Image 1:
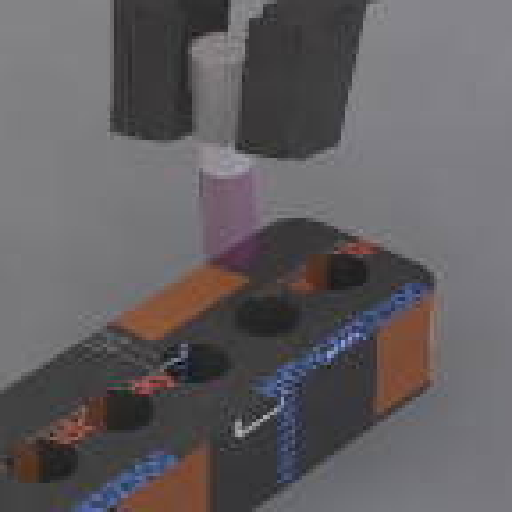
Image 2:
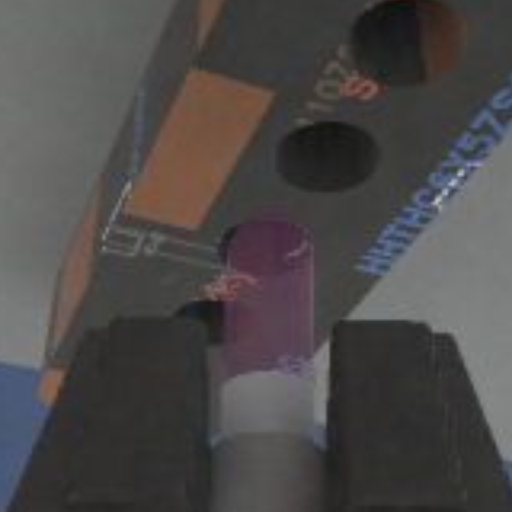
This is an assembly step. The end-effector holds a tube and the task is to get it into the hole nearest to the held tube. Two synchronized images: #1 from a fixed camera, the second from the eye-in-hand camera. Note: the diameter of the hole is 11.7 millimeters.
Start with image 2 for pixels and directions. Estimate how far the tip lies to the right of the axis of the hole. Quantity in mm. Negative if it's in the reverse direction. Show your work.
Tip at x=271, y=222, hole at x=327, y=158
Gap along the axis ≈ 8.5 mm
Pushed straight in, it lands at x=270, y=161
Its miss has a component of 56.9 px to the left
Scale that way ≈ 9.15 px/mm
Offset = 56.9 / 9.15 = 6.2 mm
So: -6.2
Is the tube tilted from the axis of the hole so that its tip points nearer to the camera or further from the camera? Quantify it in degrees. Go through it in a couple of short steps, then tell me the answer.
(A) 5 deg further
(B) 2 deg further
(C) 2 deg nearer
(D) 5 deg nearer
Tip at x=271, y=222
30 mm back along its center line: x=266, y=501
If it were straight, that would be at x=273, y=497
The difference has a component of 3.8 px further from the camera
At about 4.65 px/mm, that's 3.8 / 4.65 = 0.8 mm
Its rear end leans asin(0.8 / 30) = 2° that way, so its tip points nearer to the camera
So: C
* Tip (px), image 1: x=229, y=266
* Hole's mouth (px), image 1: x=266, y=316
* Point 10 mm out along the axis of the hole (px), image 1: x=266, y=264
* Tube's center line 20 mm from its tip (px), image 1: x=226, y=161
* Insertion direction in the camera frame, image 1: [0.04, 0.84, 0.55]
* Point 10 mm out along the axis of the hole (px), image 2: x=331, y=231
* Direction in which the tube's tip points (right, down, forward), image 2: [0.00, -0.81, 0.59]
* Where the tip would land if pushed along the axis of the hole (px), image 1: x=229, y=311
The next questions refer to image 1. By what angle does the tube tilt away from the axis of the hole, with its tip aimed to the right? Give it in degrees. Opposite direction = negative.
1
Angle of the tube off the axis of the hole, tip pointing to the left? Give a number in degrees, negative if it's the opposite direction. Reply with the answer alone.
-1
